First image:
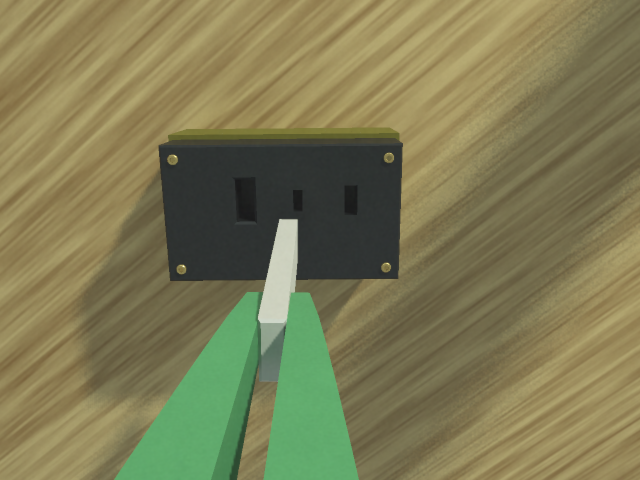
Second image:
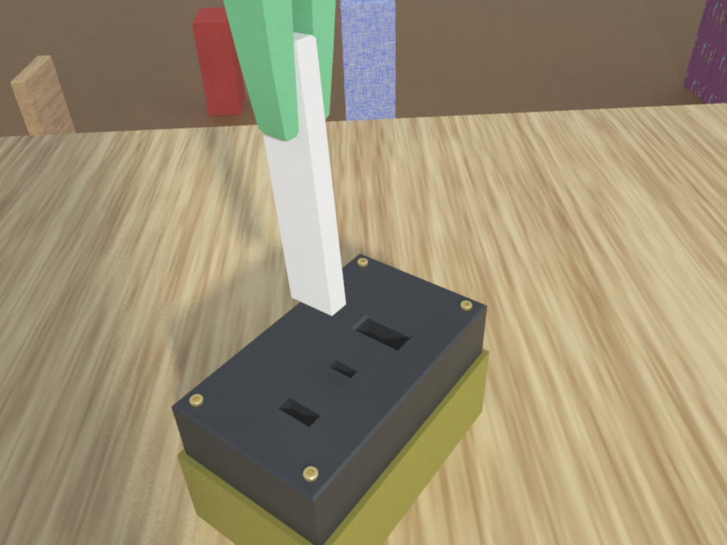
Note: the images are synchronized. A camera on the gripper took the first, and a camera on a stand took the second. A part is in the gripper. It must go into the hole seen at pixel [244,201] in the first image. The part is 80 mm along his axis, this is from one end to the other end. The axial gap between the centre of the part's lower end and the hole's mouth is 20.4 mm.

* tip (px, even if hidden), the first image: (288, 240)
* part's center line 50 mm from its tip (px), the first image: (280, 297)
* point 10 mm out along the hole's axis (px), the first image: (241, 206)
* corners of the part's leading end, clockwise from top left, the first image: (281, 220), (295, 220), (295, 259), (281, 259)
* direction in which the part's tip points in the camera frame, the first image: [-0.01, -0.32, 0.95]
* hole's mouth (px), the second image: (382, 331)
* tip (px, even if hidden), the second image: (318, 302)
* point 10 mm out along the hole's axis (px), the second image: (381, 308)
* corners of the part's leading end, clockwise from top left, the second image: (295, 298), (306, 290), (342, 306), (331, 315)
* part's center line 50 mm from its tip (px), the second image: (297, 152)
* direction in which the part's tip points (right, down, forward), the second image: [0.07, 0.81, 0.58]
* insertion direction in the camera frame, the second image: [0.03, 0.79, 0.61]
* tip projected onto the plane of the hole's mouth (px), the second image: (323, 350)
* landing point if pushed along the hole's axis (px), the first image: (291, 226)
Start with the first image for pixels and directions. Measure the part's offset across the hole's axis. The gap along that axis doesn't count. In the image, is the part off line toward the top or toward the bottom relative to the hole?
Toward the bottom
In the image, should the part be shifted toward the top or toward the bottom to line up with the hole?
Toward the top
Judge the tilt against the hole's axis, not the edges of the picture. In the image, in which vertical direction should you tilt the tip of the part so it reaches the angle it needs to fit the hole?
Down
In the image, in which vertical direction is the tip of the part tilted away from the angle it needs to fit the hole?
Up
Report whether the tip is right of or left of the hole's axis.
right
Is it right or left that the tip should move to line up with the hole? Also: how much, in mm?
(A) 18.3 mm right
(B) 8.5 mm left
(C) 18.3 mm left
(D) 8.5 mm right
C
